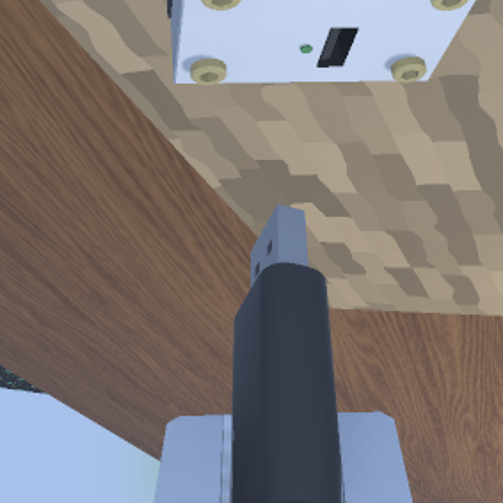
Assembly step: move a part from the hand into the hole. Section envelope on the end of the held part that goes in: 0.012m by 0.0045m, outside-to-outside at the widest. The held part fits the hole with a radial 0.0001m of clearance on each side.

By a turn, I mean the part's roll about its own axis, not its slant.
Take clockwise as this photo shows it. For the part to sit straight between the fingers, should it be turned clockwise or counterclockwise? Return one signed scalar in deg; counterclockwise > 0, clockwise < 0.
21
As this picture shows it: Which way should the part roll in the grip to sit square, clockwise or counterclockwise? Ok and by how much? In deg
21 degrees counterclockwise
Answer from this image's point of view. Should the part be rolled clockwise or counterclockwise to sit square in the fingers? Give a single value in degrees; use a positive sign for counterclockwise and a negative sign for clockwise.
21
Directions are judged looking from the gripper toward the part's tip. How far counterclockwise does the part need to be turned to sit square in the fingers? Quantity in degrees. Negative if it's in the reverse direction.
21
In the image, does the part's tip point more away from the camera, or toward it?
Away
